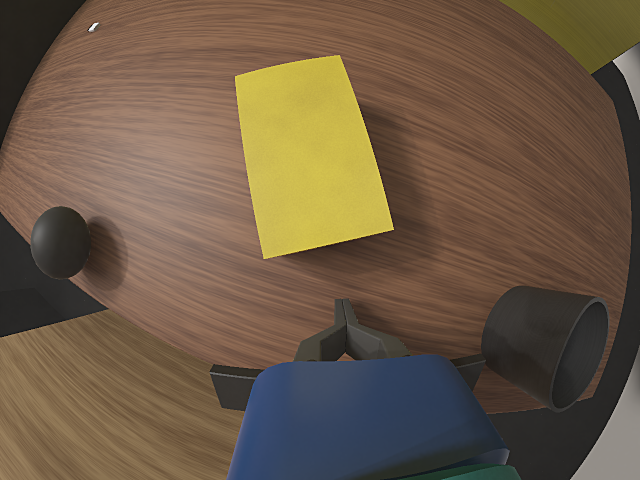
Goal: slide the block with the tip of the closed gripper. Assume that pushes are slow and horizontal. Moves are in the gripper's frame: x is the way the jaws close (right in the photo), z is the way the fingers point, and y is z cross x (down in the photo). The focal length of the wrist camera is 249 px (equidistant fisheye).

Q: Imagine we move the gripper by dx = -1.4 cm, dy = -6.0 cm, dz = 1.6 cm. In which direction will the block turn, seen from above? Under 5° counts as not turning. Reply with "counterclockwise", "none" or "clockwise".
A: none

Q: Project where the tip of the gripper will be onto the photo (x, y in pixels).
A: (319, 213)

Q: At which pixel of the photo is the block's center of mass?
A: (307, 156)
